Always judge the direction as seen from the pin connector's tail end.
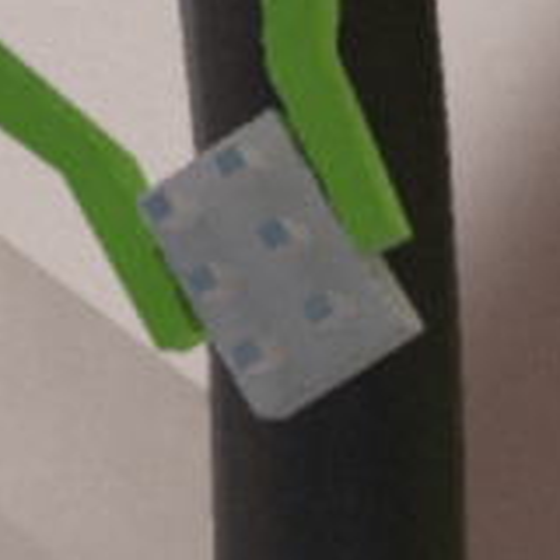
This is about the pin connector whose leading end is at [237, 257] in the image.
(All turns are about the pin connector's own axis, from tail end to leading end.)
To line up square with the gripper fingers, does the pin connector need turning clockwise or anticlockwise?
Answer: Anticlockwise
